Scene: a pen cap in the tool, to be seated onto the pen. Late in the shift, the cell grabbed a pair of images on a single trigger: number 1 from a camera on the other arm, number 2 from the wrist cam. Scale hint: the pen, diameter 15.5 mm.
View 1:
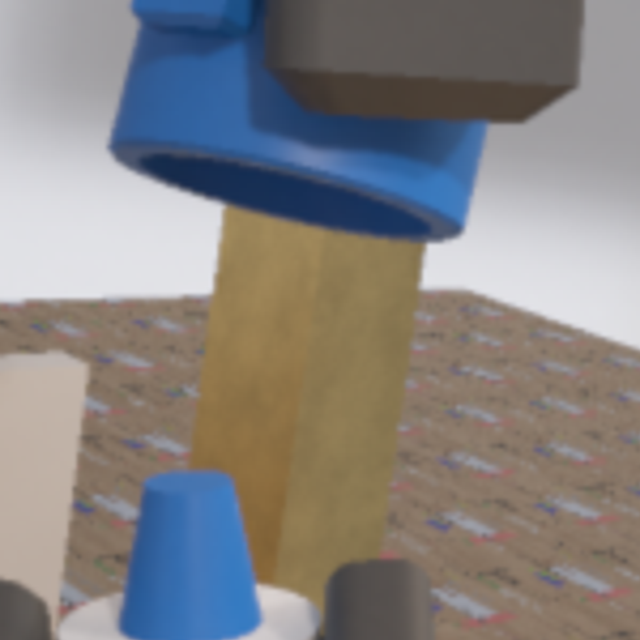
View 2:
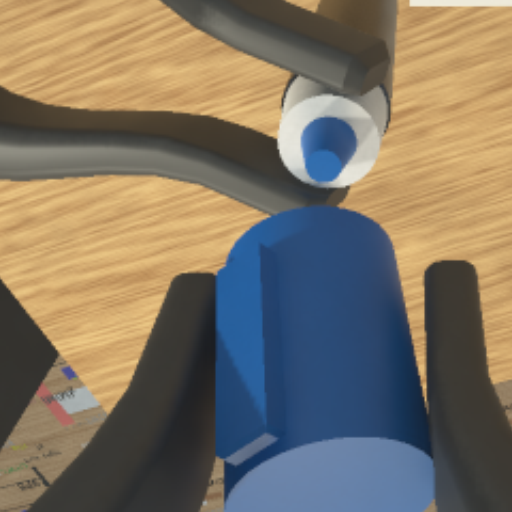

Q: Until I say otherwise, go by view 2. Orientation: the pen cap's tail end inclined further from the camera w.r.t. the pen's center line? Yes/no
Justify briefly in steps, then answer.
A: Leading end at (311, 264)
20 mm back along its center line: (326, 419)
If it were straight, that would be at (288, 378)
The difference has a component of 42.7 px further from the camera
At about 8.59 px/mm, that's 42.7 / 8.59 = 5.0 mm
Its tail end leans asin(5.0 / 20) = 14° that way, so its leading end points nearer to the camera
Answer: Yes
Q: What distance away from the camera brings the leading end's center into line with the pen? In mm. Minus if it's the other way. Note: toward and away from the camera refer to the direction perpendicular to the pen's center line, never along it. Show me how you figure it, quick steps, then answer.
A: View 2: leading end at (311, 264), pen at (323, 166)
View 1: leading end at (285, 197), pen at (188, 481)
Let g be the gap along the axis, d the offset away from view 2's camera, and s the offset to the right in view 2
s ≈ 1.1 mm
In view 2 it looks 11.3 mm out along the axis: 0.43 g + 0.9 d - 0.01 s = 11.3
In view 1 it looks 14.7 mm out along the axis: 0.97 g - 0.01 d + 0.25 s = 14.7
Solving: g = 14.9 mm, d = 5.4 mm
Answer: -5.4
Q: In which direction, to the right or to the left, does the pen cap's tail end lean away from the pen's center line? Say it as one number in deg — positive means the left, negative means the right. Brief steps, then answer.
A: Leading end at (311, 264)
20 mm back along its center line: (326, 419)
If it were straight, that would be at (288, 378)
The difference has a component of 47.2 px to the right
At about 10.48 px/mm, that's 47.2 / 10.48 = 4.5 mm
Its tail end leans asin(4.5 / 20) = 13° that way, so its leading end points to the left
Answer: -13
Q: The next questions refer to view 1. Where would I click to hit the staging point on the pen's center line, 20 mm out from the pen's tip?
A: (181, 104)
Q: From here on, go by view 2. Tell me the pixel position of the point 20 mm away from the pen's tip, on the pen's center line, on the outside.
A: (305, 245)
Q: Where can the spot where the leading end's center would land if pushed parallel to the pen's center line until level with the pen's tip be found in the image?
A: (323, 204)
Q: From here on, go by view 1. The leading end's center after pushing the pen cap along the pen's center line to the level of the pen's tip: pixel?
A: (289, 472)
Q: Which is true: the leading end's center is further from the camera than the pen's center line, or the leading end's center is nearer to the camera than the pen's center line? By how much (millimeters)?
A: Further, 1.1 mm
